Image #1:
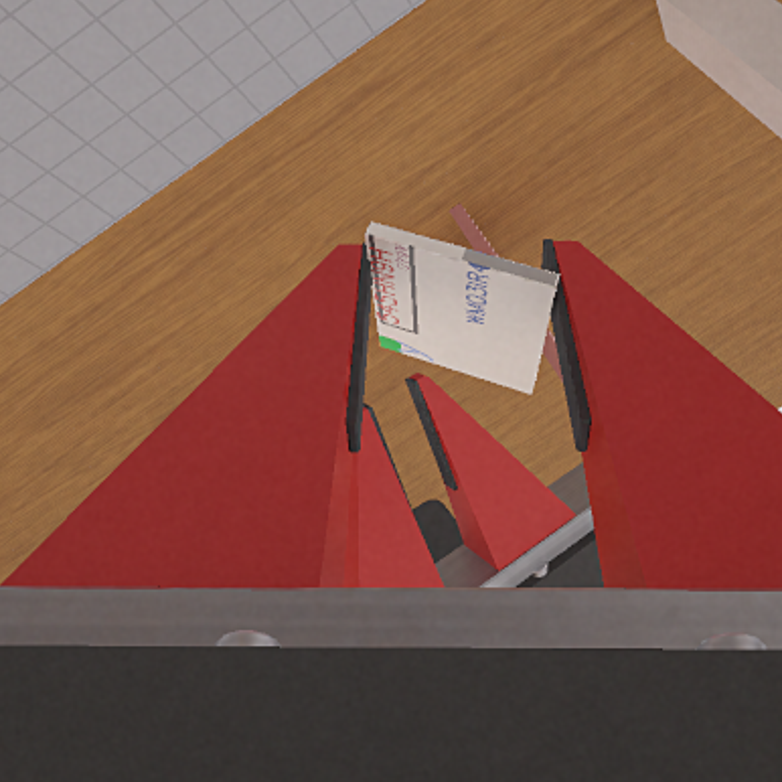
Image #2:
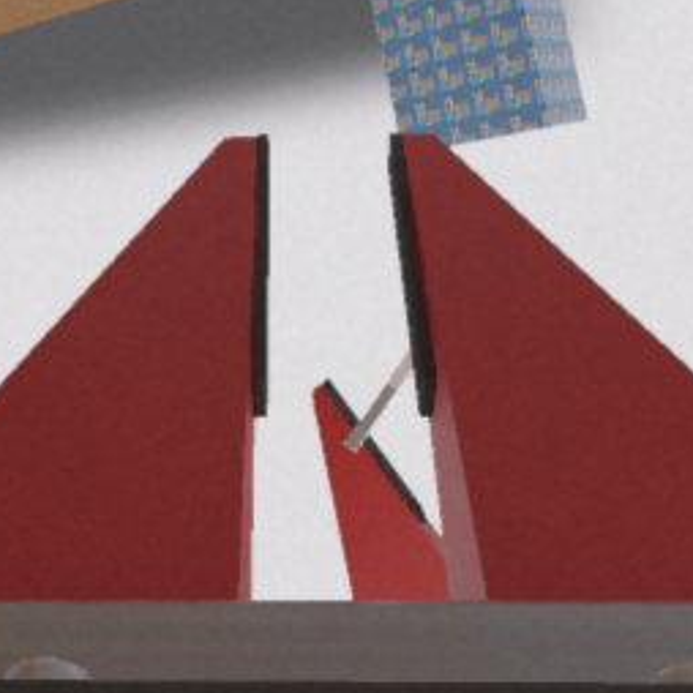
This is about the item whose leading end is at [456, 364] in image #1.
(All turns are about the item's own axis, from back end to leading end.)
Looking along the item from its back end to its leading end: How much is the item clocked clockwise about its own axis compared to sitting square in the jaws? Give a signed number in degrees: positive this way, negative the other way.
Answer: 19.5

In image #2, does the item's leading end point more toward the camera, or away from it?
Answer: Toward

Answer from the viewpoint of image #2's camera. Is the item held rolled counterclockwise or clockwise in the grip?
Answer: Counterclockwise
